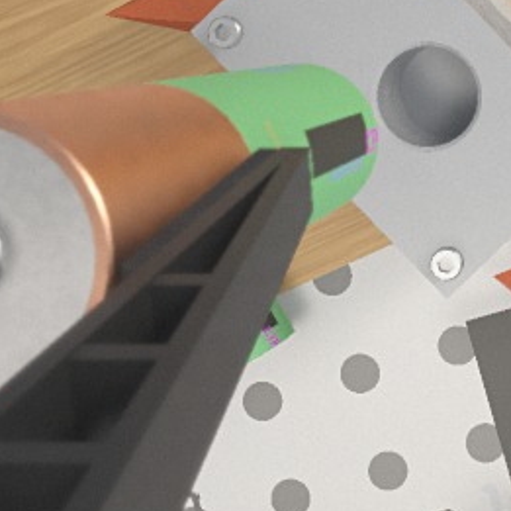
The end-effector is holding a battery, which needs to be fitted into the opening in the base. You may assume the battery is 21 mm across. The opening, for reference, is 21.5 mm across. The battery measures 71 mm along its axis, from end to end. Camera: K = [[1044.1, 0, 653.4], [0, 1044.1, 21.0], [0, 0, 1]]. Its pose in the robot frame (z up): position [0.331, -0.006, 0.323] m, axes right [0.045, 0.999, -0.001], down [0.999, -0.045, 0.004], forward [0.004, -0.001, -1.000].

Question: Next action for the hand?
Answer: It's lined up and straight, so guide it straight in.

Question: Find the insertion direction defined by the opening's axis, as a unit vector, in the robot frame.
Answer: [0.00, 0.00, -1.00]

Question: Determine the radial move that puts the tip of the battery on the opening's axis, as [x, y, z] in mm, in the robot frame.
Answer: [0.1, -0.1, 0.0]

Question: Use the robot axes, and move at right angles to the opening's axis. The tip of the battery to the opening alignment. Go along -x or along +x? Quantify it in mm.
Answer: 0 mm
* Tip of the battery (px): [302, 140]
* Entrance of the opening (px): [426, 96]
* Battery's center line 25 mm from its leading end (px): [226, 166]
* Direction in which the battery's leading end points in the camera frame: [0.00, 0.00, 1.00]
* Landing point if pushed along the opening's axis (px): [426, 96]
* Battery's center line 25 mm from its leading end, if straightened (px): [226, 166]
